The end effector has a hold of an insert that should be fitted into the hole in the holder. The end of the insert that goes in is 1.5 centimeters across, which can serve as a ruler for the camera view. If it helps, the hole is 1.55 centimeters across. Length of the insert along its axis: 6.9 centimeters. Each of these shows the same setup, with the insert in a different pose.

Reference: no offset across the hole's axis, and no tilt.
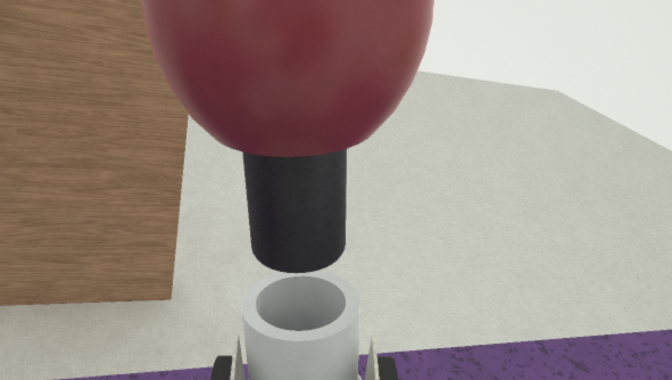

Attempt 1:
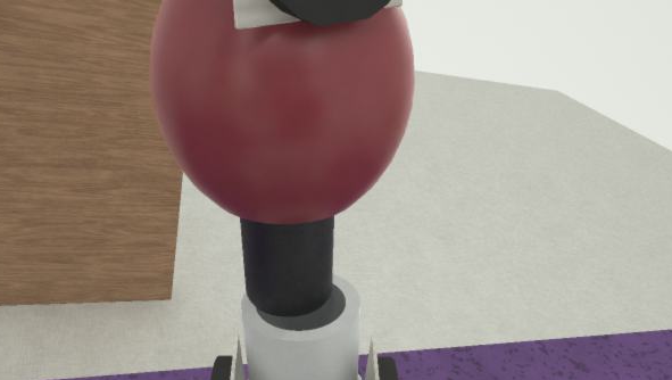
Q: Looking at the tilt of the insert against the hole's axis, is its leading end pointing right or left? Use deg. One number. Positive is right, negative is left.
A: -1
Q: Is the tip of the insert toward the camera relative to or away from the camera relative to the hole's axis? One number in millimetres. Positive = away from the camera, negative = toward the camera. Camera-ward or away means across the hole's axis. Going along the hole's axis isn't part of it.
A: 3
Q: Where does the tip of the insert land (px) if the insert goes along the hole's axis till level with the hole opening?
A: [289, 292]

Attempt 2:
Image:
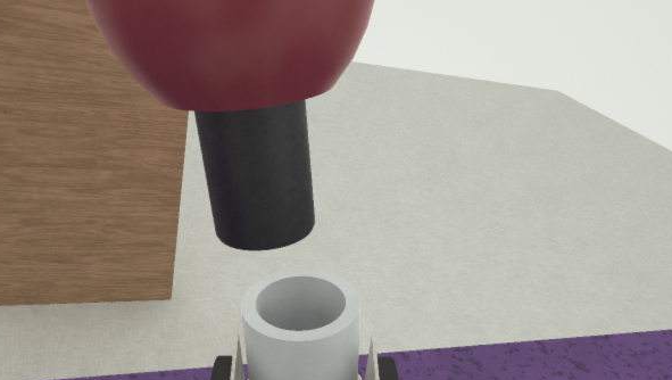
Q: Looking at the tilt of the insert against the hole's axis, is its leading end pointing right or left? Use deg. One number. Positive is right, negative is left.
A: 3
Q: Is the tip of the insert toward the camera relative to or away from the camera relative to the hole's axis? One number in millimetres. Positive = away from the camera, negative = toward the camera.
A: -3
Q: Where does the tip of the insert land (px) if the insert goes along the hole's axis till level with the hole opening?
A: [272, 313]

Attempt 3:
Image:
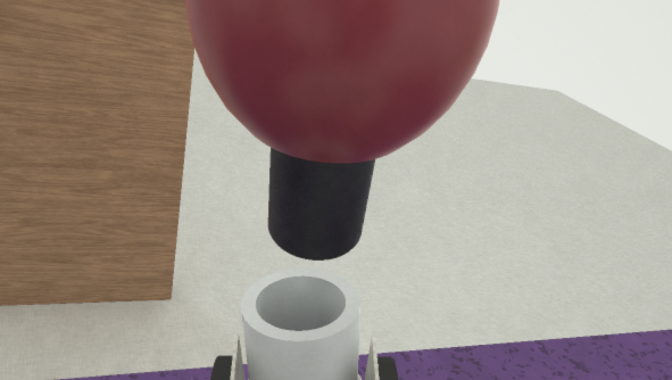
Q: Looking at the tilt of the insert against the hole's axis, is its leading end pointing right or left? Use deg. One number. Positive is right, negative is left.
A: -6
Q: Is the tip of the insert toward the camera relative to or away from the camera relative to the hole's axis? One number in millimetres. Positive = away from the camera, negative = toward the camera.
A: 1
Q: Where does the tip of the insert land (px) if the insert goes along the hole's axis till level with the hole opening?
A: [315, 296]

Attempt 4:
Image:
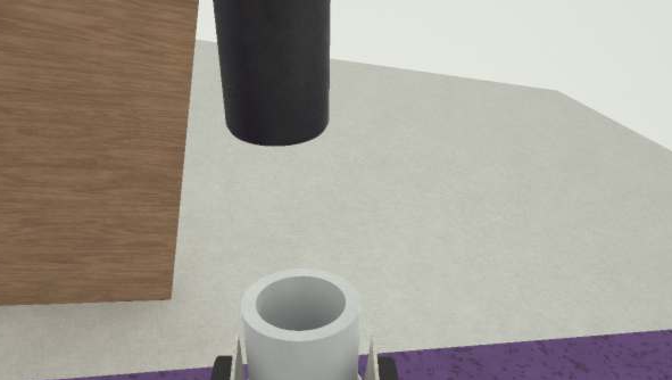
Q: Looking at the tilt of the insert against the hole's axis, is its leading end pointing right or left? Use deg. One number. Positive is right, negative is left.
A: -1
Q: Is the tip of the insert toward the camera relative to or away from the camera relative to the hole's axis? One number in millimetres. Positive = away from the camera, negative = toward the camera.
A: 4
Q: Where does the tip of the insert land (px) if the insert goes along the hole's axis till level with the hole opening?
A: [286, 289]

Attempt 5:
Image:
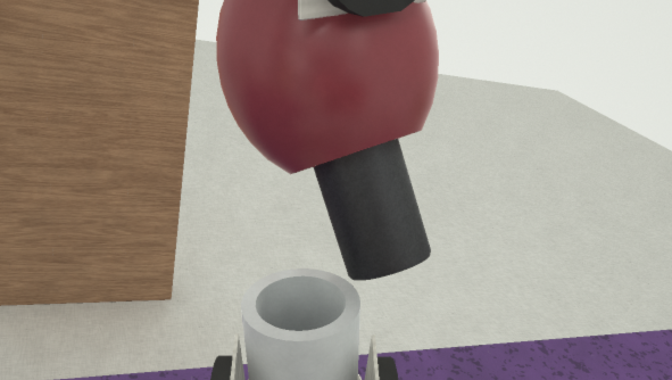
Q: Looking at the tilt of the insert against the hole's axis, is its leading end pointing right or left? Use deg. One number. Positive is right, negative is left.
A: 19
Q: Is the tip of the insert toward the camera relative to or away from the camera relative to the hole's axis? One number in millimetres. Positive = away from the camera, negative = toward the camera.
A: 6
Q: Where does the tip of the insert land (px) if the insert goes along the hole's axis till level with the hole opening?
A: [388, 282]

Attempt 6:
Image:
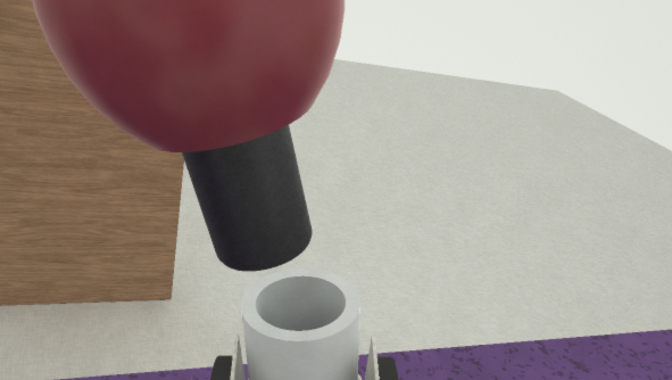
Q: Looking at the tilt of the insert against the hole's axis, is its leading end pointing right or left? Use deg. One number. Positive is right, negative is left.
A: 10
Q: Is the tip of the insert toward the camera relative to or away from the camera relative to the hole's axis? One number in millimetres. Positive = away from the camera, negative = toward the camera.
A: -3
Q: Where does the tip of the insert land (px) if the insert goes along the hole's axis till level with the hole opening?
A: [270, 313]

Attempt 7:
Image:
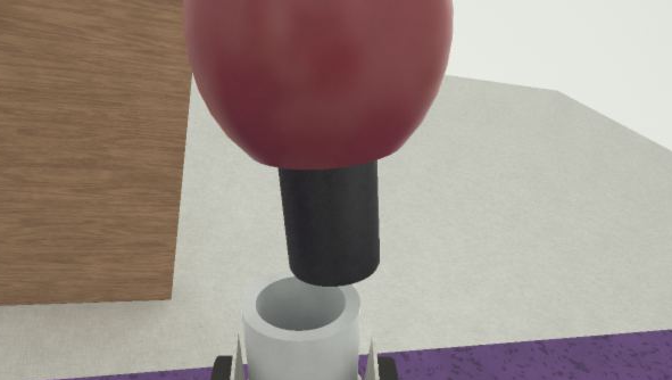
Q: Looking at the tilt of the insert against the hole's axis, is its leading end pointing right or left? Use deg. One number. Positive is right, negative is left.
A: 4
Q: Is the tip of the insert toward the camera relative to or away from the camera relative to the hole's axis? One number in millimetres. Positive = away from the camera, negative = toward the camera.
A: 1
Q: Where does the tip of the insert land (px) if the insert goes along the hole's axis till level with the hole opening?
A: [334, 297]
